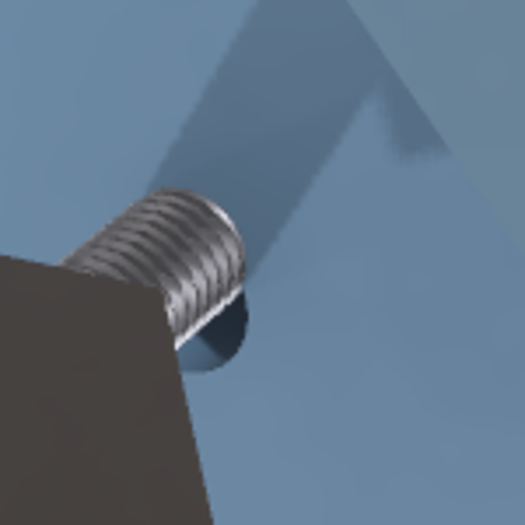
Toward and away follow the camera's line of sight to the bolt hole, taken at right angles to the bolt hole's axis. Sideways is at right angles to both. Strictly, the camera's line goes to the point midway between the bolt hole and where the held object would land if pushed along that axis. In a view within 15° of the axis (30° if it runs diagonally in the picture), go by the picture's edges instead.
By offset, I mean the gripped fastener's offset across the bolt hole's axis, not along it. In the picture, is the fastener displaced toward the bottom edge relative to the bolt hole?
No
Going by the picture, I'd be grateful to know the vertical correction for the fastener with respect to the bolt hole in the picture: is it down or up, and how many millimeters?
Down, 1 mm
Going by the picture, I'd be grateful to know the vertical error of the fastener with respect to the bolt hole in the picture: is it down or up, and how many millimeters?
Up, 1 mm
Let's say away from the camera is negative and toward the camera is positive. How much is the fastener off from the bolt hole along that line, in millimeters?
+3 mm
